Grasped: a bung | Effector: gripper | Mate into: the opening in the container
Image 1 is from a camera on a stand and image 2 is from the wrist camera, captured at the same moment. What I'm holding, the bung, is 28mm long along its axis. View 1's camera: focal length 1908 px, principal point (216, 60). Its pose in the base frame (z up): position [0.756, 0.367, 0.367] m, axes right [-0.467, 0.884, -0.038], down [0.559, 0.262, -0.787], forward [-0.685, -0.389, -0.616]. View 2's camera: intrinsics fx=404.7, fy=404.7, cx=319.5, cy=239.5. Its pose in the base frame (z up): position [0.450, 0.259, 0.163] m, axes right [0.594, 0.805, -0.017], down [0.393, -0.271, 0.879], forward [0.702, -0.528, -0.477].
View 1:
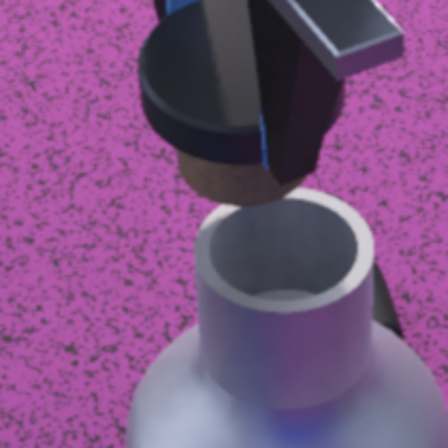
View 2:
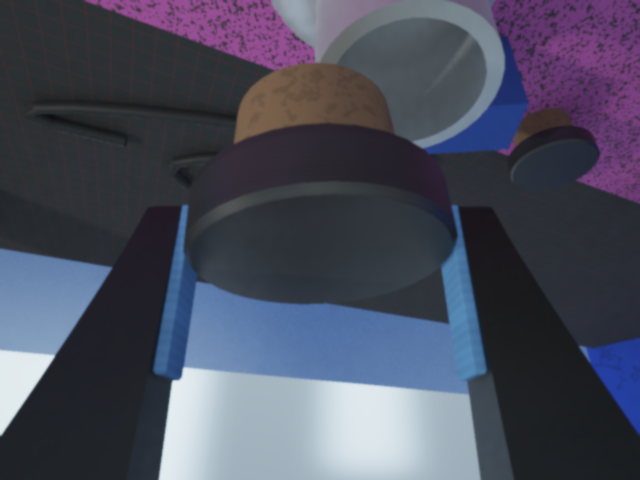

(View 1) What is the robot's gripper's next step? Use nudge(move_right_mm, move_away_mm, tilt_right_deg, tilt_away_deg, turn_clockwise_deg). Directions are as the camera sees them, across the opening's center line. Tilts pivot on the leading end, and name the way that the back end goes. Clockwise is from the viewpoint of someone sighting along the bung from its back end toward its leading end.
nudge(7.4, -16.5, 0, 4, 0)
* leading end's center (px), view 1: (244, 157)
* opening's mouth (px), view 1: (283, 247)
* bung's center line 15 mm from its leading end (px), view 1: (243, 105)
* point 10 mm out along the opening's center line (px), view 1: (282, 211)
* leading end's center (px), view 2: (313, 125)
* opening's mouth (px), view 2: (405, 90)
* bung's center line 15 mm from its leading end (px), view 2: (317, 192)
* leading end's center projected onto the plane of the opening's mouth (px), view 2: (315, 87)
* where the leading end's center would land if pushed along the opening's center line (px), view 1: (246, 194)
